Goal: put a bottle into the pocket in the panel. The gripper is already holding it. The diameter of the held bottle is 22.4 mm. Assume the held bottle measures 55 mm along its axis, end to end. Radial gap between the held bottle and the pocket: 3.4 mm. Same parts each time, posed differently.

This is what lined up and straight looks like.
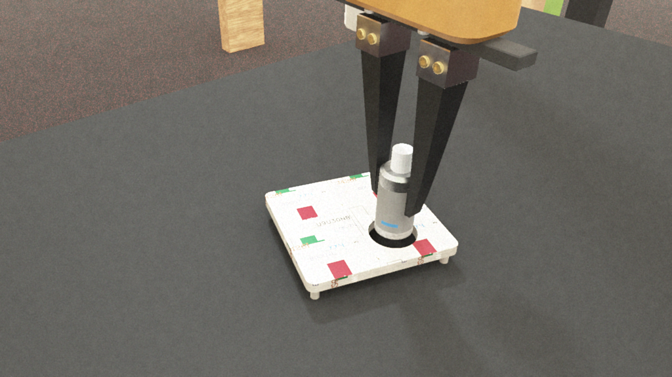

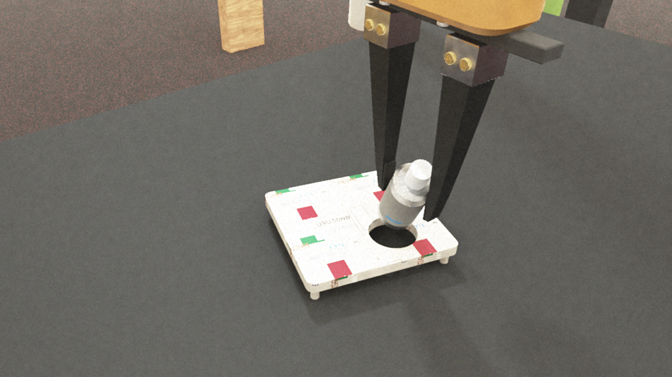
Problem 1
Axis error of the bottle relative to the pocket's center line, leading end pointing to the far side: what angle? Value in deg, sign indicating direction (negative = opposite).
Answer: +27.6

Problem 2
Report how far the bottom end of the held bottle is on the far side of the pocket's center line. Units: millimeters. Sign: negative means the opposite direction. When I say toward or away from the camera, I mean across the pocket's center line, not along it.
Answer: +4.8

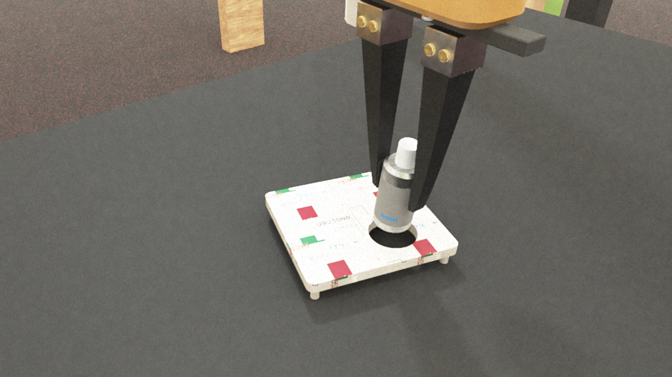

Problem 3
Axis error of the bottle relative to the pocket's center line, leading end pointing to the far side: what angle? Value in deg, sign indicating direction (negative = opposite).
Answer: +4.7

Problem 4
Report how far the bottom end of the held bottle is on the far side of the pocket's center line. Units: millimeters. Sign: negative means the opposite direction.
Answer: -1.6

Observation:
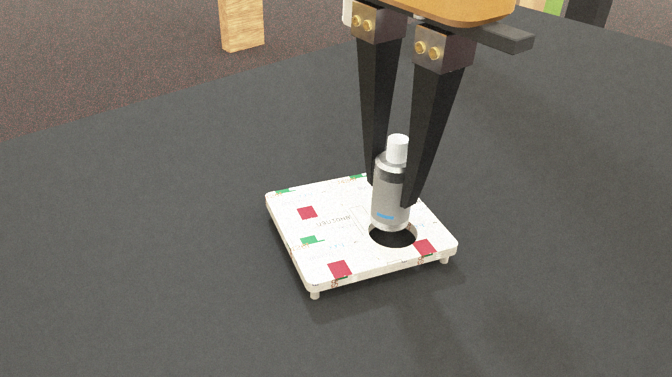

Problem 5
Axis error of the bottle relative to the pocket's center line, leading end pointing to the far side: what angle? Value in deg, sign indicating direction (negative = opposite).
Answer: -0.1

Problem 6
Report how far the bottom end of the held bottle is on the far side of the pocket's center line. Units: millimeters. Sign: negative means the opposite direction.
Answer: -1.1

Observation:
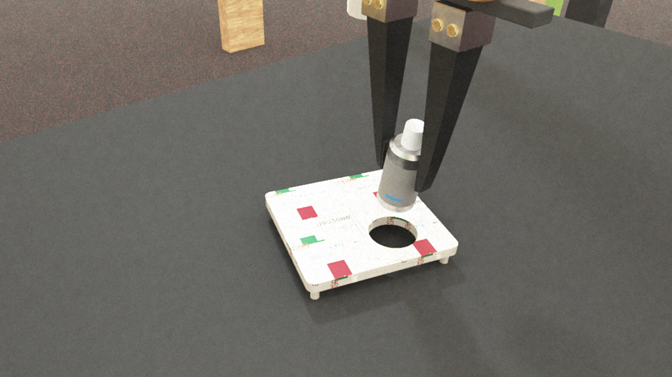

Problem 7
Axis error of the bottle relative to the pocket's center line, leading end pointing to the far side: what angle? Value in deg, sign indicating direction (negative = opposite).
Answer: +8.2

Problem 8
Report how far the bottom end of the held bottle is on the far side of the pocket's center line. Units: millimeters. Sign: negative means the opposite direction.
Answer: +6.6
